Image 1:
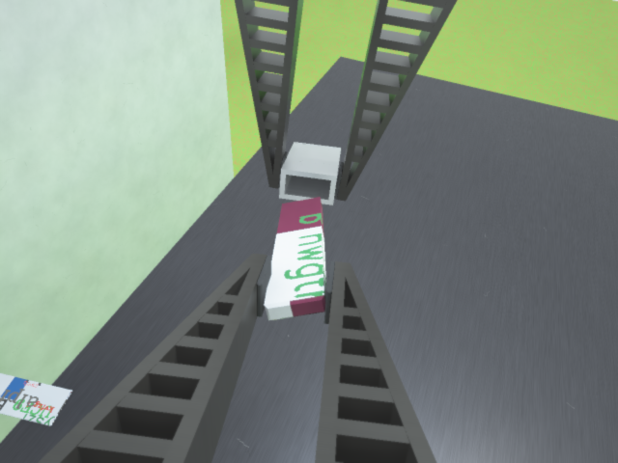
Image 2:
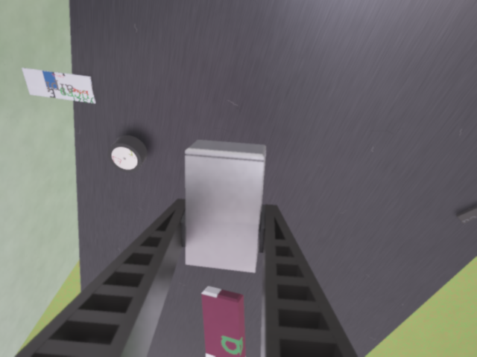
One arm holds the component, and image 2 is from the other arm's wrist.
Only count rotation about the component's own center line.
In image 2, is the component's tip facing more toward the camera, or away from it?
Toward
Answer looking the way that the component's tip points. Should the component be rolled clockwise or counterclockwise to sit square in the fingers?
Clockwise
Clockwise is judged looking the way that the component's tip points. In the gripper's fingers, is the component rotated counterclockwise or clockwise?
Counterclockwise
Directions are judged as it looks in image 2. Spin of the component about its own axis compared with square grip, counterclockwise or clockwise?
Clockwise
